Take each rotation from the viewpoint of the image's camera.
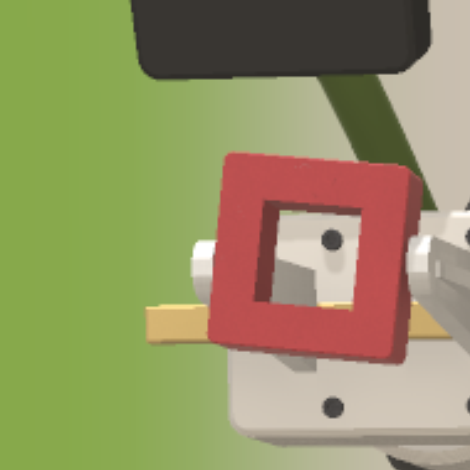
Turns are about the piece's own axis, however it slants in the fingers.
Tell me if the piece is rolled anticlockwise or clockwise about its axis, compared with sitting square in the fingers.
Clockwise
